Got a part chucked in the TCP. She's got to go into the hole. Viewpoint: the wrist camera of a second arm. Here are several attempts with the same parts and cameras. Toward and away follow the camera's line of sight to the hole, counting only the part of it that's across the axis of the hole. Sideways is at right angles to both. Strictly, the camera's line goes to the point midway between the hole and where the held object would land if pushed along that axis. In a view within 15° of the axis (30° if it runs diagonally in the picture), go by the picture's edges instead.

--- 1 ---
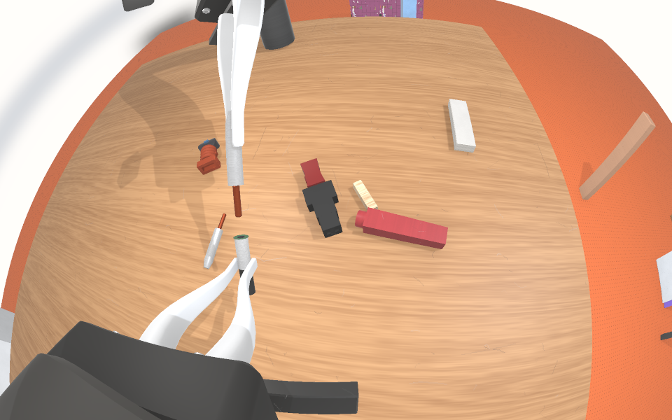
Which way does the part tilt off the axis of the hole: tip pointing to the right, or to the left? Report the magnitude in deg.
0°

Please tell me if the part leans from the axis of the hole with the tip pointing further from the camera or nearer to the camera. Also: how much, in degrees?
0°
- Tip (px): (238, 216)
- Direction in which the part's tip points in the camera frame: [0.02, 0.98, 0.21]

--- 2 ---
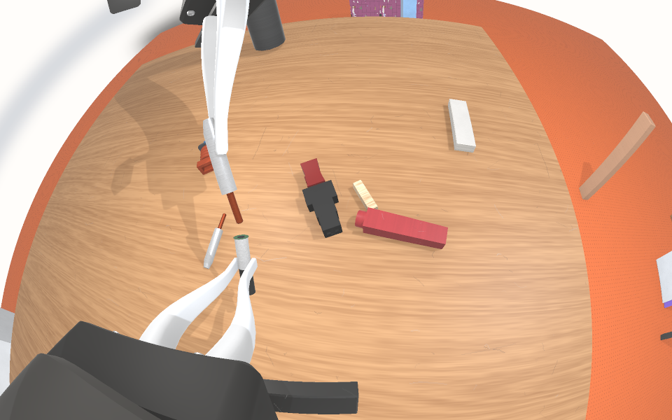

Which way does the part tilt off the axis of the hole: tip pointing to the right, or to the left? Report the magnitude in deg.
Right, 14°
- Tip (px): (240, 222)
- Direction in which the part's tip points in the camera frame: [0.25, 0.93, 0.29]

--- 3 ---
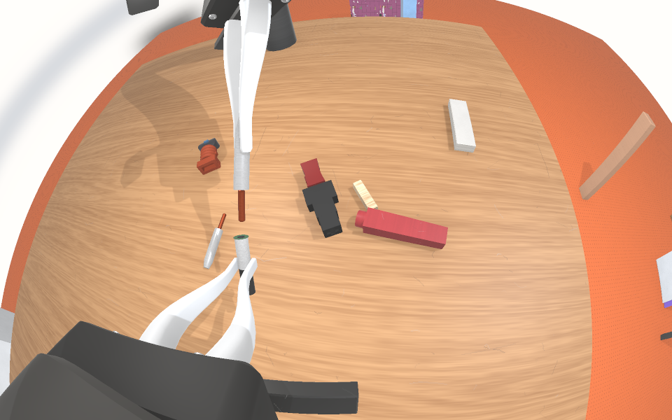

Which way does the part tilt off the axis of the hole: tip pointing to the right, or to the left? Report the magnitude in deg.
Left, 4°

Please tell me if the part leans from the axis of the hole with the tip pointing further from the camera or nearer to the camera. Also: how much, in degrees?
Nearer, 3°
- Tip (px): (241, 221)
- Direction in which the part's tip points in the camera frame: [-0.03, 0.99, 0.13]
